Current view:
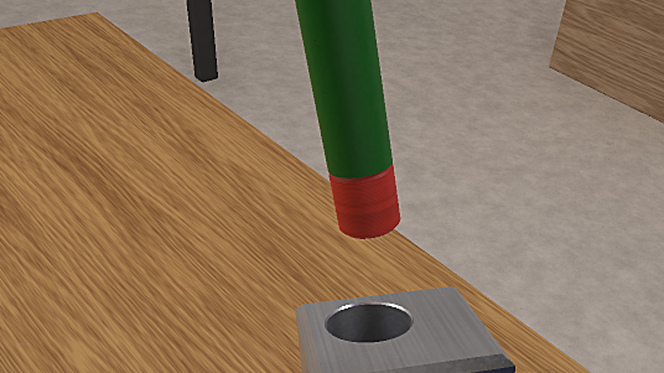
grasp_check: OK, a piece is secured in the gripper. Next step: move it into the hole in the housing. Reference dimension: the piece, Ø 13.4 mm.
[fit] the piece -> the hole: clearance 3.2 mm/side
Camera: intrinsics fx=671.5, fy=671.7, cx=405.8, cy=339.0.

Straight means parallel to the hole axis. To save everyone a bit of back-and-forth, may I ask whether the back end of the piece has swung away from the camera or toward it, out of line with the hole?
Toward
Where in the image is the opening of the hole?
[369, 321]
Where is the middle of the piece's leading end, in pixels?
[370, 226]
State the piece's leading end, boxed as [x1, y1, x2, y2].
[344, 215, 396, 238]
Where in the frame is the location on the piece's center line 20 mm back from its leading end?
[355, 135]
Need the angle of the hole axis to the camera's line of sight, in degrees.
62.9
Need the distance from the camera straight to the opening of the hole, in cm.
15.6 cm
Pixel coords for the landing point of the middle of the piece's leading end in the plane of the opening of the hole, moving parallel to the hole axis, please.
[374, 320]
